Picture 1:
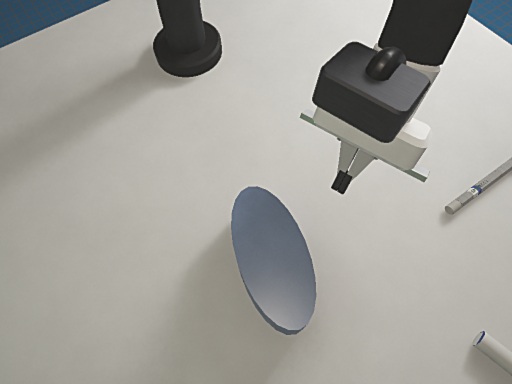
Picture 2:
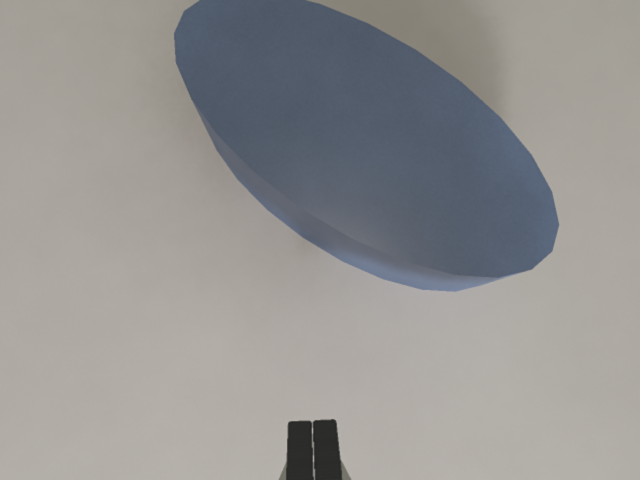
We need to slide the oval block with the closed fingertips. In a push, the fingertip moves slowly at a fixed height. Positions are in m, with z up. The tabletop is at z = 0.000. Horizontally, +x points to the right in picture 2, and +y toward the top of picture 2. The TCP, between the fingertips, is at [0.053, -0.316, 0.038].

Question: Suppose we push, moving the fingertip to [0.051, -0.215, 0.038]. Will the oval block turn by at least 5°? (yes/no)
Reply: yes

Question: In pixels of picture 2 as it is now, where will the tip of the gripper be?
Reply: [306, 102]

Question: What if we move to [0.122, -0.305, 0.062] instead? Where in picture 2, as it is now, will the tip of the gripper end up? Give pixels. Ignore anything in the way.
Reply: [594, 401]
